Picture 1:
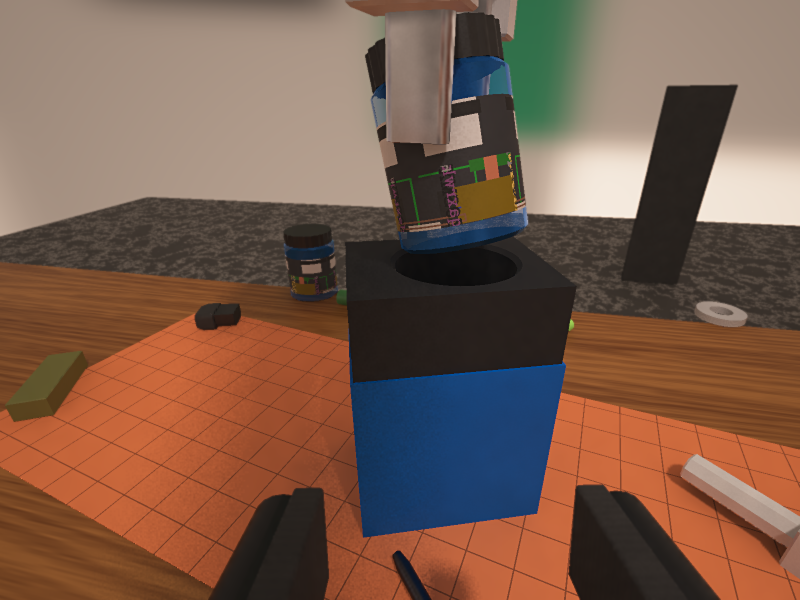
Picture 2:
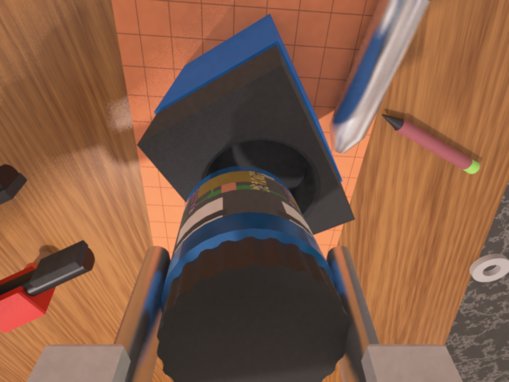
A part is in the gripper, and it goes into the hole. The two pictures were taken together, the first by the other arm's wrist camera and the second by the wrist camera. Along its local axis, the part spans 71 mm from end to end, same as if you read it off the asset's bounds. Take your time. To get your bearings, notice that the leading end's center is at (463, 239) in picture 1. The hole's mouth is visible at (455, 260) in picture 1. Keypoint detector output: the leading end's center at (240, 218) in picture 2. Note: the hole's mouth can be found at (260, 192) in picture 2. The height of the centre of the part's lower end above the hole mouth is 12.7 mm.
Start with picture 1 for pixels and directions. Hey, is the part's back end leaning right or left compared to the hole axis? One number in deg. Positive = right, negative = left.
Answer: -12
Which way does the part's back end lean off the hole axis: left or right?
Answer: Left
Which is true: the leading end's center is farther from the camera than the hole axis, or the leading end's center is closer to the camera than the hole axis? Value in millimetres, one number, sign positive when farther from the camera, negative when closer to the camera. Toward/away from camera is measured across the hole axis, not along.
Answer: -10.1
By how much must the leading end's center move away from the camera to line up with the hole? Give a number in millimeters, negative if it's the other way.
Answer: 10.1
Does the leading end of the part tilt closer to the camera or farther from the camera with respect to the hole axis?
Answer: Closer
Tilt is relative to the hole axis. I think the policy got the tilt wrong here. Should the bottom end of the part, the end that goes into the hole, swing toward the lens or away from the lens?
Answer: away
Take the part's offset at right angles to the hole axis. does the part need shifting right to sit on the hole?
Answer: no
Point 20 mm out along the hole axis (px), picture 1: (457, 215)
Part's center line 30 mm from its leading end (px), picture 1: (450, 162)
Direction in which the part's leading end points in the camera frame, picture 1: [0.20, 0.94, 0.28]
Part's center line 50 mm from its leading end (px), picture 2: (249, 290)
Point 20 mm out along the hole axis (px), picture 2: (261, 219)
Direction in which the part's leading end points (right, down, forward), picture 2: [-0.09, -0.37, 0.92]
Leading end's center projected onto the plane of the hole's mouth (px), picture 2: (241, 201)
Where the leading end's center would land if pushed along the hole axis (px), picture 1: (462, 268)
